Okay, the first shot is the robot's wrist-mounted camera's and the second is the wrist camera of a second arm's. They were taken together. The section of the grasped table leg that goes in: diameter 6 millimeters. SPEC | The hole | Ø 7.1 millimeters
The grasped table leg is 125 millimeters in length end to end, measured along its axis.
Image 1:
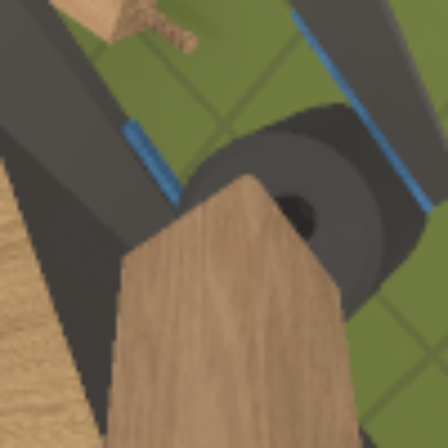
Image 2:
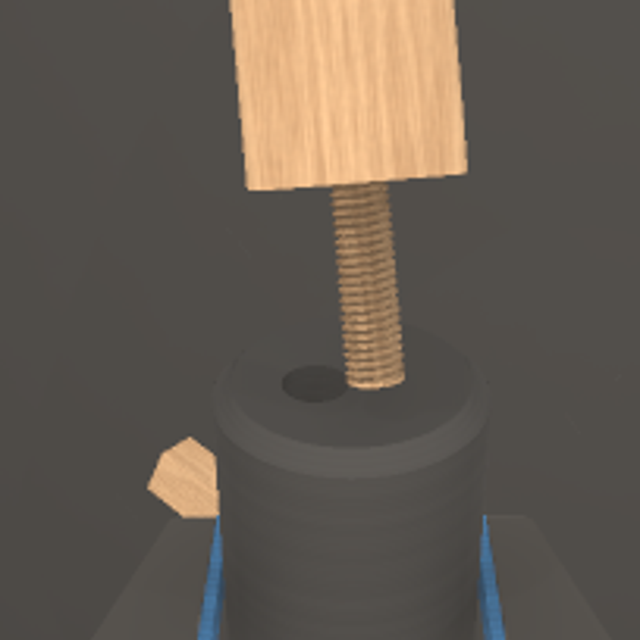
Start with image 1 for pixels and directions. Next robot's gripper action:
Swing the grasped table leg's back end 14 degrees left and 12 degrees toward the top of the picture, pivoting on its leading end. Shift the grasped table leg 7.7 mm right. Then guide it straight in.
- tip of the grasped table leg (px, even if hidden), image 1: [229, 219]
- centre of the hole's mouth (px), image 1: [291, 219]
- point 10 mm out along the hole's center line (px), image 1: [275, 230]
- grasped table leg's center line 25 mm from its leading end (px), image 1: [231, 288]
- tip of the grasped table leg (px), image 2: [376, 380]
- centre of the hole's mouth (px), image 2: [315, 383]
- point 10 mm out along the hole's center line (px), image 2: [314, 301]
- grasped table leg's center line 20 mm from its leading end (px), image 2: [359, 185]
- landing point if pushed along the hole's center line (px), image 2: [375, 408]
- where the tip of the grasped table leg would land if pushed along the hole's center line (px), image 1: [235, 215]
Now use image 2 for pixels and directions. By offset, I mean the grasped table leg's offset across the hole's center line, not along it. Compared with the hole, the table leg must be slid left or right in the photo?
Left
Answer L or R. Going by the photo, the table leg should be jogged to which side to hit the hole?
L
